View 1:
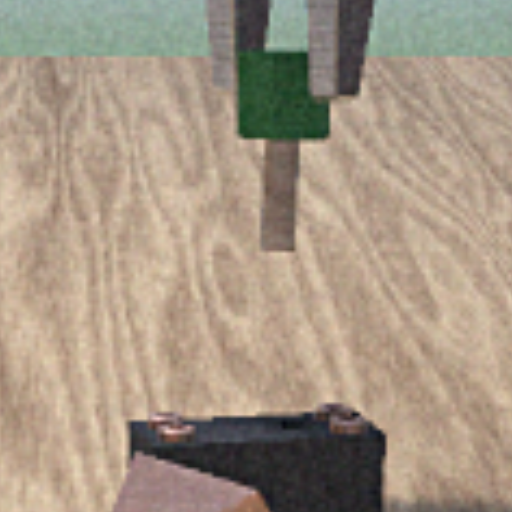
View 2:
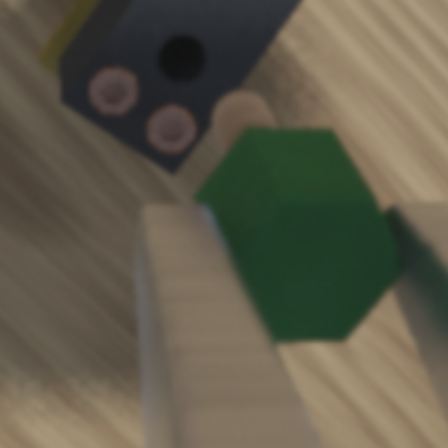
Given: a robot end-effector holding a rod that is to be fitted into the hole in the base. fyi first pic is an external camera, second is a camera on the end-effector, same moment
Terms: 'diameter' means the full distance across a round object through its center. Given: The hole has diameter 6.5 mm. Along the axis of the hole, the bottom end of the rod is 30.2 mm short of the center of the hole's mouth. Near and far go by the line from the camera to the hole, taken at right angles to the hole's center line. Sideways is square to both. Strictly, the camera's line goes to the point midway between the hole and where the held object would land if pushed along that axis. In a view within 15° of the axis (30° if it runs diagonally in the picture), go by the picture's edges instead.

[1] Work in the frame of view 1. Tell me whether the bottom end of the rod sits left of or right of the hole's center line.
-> Left
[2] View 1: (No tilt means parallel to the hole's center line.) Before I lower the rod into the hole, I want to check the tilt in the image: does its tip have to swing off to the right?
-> Yes
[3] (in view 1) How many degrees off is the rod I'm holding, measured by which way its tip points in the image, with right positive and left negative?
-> -2°
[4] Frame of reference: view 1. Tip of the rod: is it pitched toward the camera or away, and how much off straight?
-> Toward, 6°
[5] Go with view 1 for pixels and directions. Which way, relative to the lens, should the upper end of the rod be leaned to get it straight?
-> Toward the lens
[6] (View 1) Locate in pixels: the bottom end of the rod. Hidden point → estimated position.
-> (277, 250)
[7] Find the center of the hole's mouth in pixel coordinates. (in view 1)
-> (293, 425)
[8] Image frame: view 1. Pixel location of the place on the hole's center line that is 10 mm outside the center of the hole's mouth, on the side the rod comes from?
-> (294, 368)
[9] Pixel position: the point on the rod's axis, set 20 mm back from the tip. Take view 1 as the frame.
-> (282, 130)
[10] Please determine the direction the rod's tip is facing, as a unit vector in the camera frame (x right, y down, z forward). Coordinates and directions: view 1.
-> [-0.04, 0.96, 0.27]
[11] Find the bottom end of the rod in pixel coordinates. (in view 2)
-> (240, 116)
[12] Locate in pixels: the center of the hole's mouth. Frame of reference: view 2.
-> (182, 59)
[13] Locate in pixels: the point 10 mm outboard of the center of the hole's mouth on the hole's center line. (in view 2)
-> (191, 80)
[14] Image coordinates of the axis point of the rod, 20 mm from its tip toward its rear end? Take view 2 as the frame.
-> (281, 202)
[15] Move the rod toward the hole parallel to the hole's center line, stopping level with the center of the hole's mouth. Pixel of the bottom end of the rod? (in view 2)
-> (204, 45)
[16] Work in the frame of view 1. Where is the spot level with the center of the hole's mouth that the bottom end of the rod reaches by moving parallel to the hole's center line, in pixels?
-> (274, 424)
